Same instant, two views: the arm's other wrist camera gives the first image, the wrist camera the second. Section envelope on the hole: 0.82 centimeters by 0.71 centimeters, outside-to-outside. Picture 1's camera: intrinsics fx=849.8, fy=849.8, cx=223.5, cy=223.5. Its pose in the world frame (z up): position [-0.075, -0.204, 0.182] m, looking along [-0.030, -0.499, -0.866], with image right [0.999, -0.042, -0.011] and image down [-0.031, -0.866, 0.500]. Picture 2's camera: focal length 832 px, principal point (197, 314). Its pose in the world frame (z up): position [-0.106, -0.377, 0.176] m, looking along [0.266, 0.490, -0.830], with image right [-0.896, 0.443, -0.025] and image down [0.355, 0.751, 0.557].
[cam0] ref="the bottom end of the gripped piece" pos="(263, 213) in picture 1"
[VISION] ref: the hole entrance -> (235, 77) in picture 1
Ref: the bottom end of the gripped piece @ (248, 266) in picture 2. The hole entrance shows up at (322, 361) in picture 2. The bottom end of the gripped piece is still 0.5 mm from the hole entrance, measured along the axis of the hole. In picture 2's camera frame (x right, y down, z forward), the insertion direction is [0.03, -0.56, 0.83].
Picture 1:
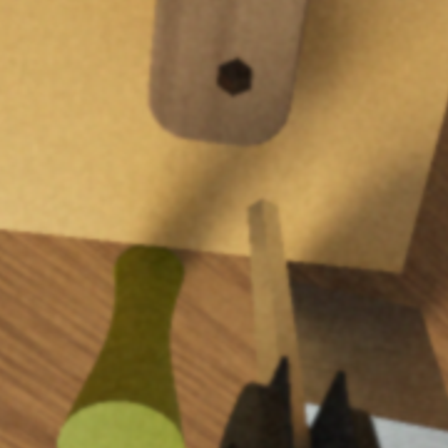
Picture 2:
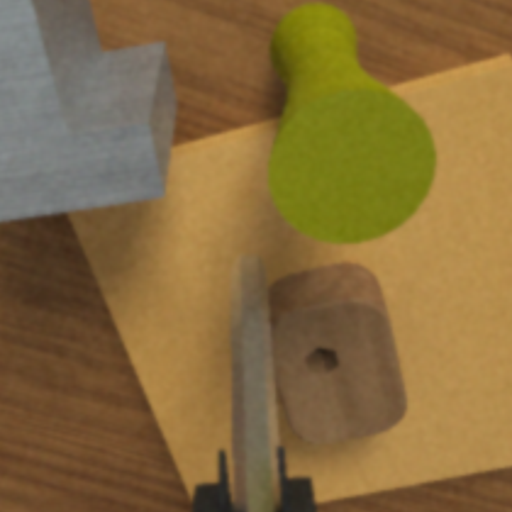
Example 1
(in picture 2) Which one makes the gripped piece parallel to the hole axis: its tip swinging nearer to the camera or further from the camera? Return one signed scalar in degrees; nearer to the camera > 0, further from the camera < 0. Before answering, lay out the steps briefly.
If it were straight, the gripped piece would be seen about 31° from end-on
It's seen about 33° from end-on
Its rear end leans 33 - 31 = 2° further from the camera, so its tip points nearer to the camera
Answer: -2
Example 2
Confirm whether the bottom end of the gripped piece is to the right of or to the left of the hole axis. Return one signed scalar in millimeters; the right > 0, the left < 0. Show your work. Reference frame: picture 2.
Tip at (248, 266), hole at (322, 361)
Gap along the axis ≈ 0.5 mm
Pushed straight in, it lands at (247, 265)
Its miss has a component of 63.0 px to the left
Scale that way ≈ 4.54 px/mm
Offset = 63.0 / 4.54 = 13.9 mm
Answer: -13.9
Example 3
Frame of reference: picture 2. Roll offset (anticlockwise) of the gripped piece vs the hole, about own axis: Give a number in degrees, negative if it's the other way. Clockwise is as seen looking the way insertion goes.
12
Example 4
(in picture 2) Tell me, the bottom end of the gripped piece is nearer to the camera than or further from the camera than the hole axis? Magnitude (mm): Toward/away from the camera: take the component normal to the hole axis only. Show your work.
Picture 2: tip at (248, 266), hole at (322, 361)
Picture 1: tip at (263, 213), hole at (235, 77)
Let g be the gap along the axis, d the offset away from picture 2's camera, and s the offset to the right in picture 2
s ≈ -13.9 mm
In picture 2 it looks -22.2 mm out along the axis: 0.61 g + 0.79 d + 0.05 s = -22.2
In picture 1 it looks 28.7 mm out along the axis: 0.35 g - 0.9 d - 0.25 s = 28.7
Solving: g = 0.7 mm, d = -27.8 mm
Answer: nearer, 27.8 mm
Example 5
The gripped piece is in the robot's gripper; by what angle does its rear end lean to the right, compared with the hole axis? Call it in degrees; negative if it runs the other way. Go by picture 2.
0
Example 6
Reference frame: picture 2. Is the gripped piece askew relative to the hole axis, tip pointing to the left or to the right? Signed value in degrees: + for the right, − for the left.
0
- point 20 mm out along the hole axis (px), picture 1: (235, 117)
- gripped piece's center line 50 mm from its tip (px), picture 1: (277, 354)
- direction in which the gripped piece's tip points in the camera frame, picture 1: [-0.01, -0.47, 0.88]
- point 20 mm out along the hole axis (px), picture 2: (331, 418)
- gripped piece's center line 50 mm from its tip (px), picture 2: (255, 431)
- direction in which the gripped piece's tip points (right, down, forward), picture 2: [0.03, -0.59, 0.81]
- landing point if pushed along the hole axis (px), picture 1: (262, 212)
